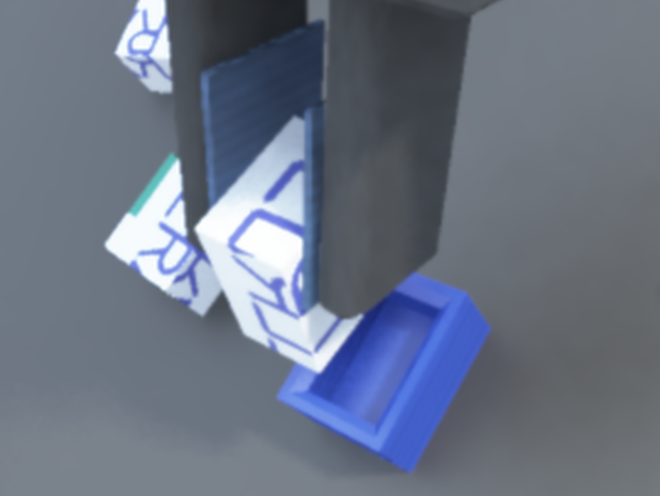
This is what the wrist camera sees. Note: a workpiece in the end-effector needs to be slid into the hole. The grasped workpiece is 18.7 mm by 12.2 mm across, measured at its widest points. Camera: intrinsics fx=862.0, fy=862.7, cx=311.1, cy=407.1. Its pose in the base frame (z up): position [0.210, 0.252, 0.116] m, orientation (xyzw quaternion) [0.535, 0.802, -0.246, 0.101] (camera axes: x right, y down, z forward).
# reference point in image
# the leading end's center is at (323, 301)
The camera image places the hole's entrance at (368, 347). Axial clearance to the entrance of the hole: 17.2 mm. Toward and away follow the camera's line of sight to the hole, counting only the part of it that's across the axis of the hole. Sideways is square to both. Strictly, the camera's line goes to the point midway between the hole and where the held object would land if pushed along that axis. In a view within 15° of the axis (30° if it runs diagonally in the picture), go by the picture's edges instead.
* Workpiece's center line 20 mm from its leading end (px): (290, 195)
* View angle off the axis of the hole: 30.4°
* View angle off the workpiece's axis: 37.8°
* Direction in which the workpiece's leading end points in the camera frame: [0.20, 0.48, 0.85]
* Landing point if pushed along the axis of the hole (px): (371, 346)

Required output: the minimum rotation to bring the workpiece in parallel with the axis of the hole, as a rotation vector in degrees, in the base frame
[7, 16, 0]

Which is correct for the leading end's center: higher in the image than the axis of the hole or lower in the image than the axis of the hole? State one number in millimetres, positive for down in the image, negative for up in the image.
0

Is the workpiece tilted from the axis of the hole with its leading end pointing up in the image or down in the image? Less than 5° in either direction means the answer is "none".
Down

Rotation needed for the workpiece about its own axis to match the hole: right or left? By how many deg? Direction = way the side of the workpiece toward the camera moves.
Left, 0.3°

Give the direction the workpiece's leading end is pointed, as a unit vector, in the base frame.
[0.27, -0.12, -0.95]
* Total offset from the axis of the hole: 0 mm
